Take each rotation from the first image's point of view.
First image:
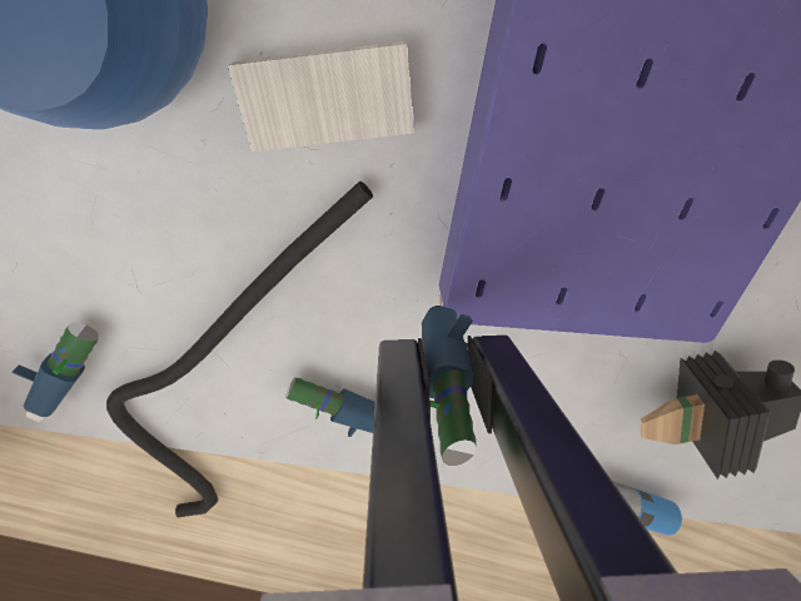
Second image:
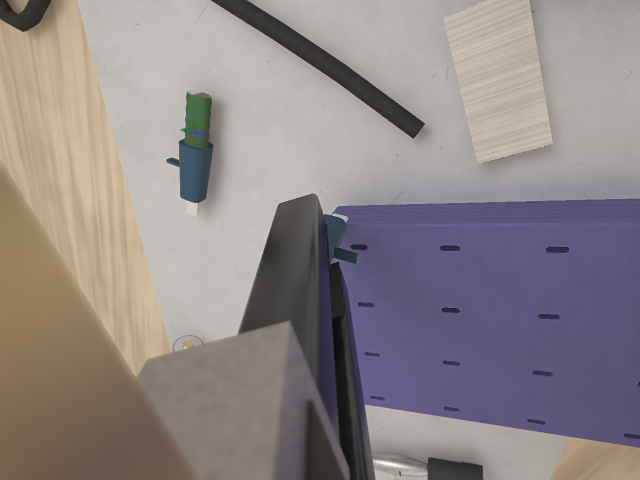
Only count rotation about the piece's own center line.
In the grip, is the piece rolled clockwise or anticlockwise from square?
Clockwise

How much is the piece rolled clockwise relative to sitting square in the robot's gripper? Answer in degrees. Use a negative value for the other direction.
24

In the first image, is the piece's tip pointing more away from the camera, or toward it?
Away
